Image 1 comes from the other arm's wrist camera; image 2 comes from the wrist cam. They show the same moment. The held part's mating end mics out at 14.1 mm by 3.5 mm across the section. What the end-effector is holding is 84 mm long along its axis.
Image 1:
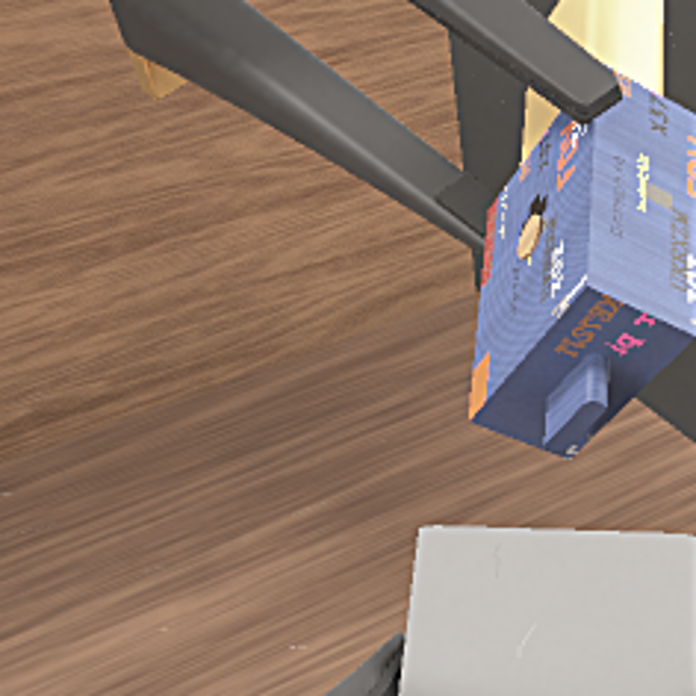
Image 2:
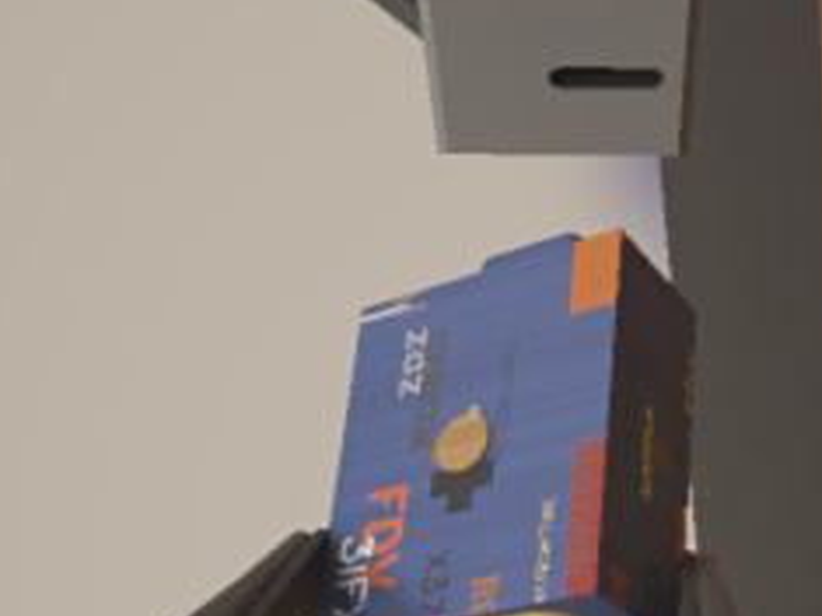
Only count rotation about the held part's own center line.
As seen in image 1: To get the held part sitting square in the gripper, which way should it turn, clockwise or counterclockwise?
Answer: counterclockwise
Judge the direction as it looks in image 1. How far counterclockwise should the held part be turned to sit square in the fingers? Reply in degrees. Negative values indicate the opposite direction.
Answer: 31
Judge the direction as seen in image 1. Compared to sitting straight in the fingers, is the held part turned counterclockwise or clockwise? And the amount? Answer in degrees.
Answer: 31° clockwise
